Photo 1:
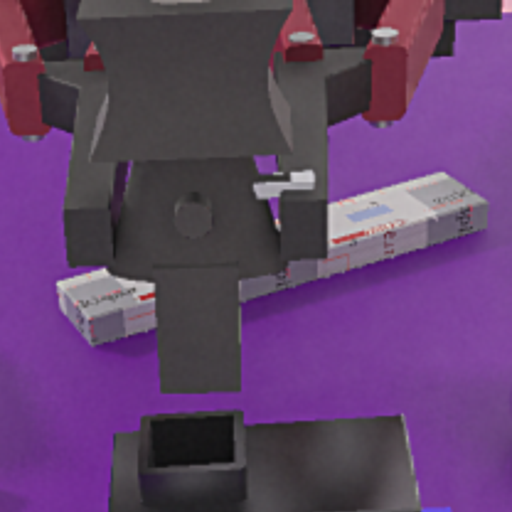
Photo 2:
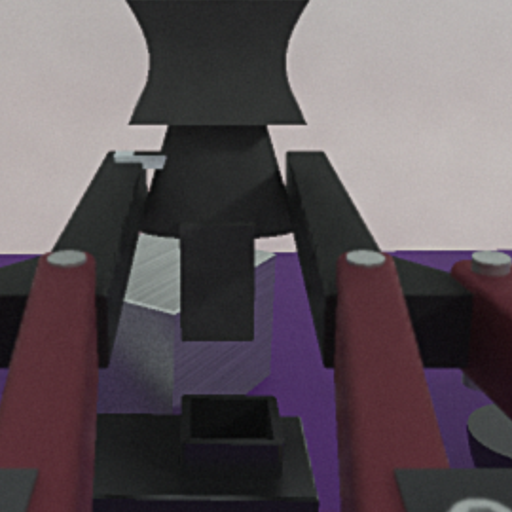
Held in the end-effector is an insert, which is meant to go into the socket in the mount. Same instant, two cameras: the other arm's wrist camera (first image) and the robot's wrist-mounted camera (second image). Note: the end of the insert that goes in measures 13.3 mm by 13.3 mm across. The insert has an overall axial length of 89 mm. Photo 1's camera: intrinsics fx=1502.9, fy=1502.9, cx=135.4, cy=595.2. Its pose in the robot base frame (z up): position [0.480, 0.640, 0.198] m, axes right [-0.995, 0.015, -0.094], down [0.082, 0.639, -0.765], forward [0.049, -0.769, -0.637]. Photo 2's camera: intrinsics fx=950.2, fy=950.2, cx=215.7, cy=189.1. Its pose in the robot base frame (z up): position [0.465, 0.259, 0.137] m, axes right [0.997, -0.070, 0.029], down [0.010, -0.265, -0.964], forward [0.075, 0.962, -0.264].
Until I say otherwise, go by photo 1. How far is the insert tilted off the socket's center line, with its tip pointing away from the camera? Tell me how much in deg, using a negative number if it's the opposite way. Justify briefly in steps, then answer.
Tip at (201, 373)
50 mm back along its center line: (189, 74)
If it were straight, that would be at (179, 78)
The difference has a component of 3.5 px farther from the camera
At about 2.57 px/mm, that's 3.5 / 2.57 = 1.4 mm
Its top leans asin(1.4 / 50) = 2° that way, so its tip points closer to the camera
Answer: -2
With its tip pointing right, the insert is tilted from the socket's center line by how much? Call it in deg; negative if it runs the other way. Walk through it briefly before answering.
Tip at (201, 373)
50 mm back along its center line: (189, 74)
If it were straight, that would be at (179, 78)
The difference has a component of 10.7 px right
At about 6.87 px/mm, that's 10.7 / 6.87 = 1.6 mm
Its top leans asin(1.6 / 50) = 2° that way, so its tip points left
Answer: -2
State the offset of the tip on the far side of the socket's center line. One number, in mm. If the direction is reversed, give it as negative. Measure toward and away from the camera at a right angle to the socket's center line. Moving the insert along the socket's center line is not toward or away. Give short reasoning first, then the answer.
Photo 1: tip at (201, 373), socket at (191, 441)
Photo 2: tip at (217, 326), socket at (230, 418)
Let g be the gap along the axis, d the offset away from photo 1's camera, and s the offset to the right in photo 1
s ≈ 2.7 mm
In photo 1 it looks 10.9 mm out along the axis: 0.83 g + 0.56 d = 10.9
In photo 2 it looks 16.6 mm out along the axis: 0.88 g - 0.48 d - 0.05 s = 16.6
Solving: g = 16.4 mm, d = -4.8 mm
Answer: -4.8
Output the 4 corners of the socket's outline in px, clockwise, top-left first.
(149, 420), (233, 414), (235, 463), (147, 468)
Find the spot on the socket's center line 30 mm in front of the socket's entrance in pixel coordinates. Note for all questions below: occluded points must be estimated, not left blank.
(178, 288)
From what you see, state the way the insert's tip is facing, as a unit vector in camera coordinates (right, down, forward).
[0.06, 0.78, 0.62]
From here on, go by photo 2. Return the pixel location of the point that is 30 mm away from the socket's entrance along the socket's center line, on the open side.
(236, 267)
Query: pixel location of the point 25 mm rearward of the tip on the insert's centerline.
(217, 199)
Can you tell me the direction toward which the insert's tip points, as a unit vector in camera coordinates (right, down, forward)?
[0.00, 0.96, 0.29]
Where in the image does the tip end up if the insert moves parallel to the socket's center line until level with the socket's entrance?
(214, 405)
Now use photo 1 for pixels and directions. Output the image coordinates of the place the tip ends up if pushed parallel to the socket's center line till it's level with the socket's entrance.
(208, 455)
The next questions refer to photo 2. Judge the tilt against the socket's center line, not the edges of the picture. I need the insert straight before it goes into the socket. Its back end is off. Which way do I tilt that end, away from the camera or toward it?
Away from the camera.
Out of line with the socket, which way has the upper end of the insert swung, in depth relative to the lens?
Toward the lens
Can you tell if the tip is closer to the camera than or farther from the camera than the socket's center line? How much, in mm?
4.5 mm farther
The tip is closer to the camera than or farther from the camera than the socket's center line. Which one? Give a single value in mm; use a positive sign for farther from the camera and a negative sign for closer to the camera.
+4.5
